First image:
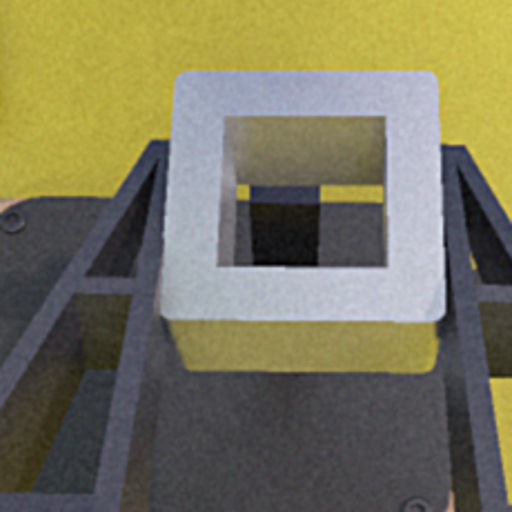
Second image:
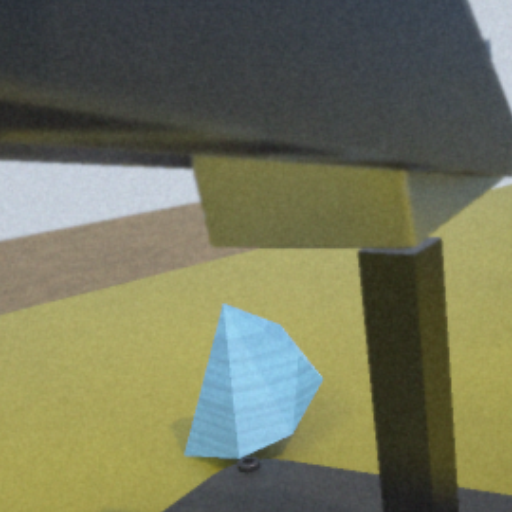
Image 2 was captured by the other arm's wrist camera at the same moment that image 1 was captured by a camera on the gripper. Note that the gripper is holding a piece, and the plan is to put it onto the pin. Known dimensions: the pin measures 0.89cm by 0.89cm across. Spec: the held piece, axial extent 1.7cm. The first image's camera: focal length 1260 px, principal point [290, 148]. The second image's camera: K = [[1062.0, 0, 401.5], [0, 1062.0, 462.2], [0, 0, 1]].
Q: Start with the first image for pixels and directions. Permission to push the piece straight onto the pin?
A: No. Tilt the piece's rear end 2.3 degrees right and 4.0 degrees farther from the camera, pivoting on its leading end. Move the piece 15.4 mm farther from the camera. Then slide it straight on.

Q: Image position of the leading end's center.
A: [308, 253]

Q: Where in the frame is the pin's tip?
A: [285, 172]

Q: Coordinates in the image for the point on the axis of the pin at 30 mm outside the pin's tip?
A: [284, 32]

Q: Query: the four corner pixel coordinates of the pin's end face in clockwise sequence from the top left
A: [251, 141], [321, 142], [320, 203], [248, 202]

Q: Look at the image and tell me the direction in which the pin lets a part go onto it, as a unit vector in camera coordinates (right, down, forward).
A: [0.00, 0.51, 0.86]

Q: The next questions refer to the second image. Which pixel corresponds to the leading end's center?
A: [361, 212]

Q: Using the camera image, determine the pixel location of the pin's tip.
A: [400, 244]

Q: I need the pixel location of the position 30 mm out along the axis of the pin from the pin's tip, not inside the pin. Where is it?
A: [381, 15]

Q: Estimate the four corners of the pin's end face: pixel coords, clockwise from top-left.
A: [357, 251], [386, 235], [442, 237], [414, 254]

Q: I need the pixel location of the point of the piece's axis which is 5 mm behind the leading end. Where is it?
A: [355, 172]

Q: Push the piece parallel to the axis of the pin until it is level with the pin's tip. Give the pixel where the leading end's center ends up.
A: [367, 276]

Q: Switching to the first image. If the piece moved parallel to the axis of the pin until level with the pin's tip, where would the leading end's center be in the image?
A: [307, 283]

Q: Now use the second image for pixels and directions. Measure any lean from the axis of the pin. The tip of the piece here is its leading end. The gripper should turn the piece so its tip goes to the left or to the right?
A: So the tip goes to the left.

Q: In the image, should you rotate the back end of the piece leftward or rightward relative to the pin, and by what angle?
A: Rightward, 3.9°
